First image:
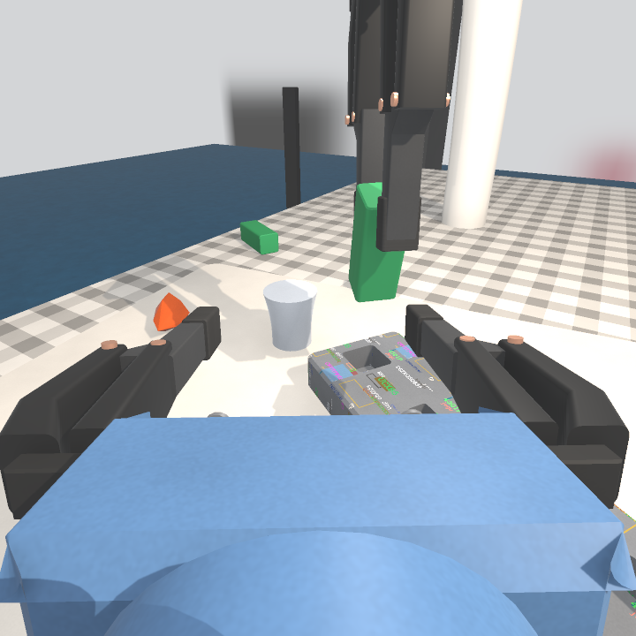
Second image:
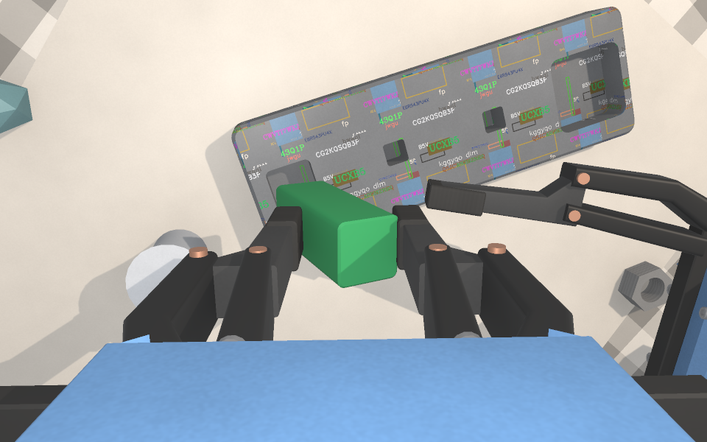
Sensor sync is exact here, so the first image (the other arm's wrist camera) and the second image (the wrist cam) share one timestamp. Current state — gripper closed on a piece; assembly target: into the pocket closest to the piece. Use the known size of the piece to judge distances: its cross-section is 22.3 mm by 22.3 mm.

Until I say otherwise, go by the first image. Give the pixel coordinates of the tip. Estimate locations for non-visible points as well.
[371, 287]
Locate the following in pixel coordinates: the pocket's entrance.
[366, 357]
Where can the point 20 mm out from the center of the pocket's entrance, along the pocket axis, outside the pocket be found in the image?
[368, 329]
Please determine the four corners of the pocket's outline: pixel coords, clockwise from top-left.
[340, 353], [372, 344], [393, 363], [359, 373]
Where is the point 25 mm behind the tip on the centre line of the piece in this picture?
[376, 251]
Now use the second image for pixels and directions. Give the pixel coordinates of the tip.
[301, 208]
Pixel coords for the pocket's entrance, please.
[294, 186]
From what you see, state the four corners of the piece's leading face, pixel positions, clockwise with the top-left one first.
[276, 186], [324, 181], [324, 228], [278, 235]
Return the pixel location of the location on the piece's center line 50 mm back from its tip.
[357, 244]
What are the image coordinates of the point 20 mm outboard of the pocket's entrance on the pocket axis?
[297, 195]
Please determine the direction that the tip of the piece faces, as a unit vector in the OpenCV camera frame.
[-0.46, -0.26, 0.85]
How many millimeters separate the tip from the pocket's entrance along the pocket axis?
47 mm
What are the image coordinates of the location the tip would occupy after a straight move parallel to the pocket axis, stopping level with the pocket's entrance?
[294, 186]
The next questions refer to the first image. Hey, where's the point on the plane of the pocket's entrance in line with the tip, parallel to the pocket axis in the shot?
[366, 357]
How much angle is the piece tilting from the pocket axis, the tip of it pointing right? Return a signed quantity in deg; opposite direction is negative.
-3
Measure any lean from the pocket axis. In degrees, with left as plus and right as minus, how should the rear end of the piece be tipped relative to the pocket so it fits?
+3°
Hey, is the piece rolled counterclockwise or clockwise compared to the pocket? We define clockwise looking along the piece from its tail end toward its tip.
clockwise
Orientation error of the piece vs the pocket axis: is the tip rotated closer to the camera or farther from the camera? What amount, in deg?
farther, 17 degrees
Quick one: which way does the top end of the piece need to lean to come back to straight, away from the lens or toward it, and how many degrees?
Away from the lens, 17°
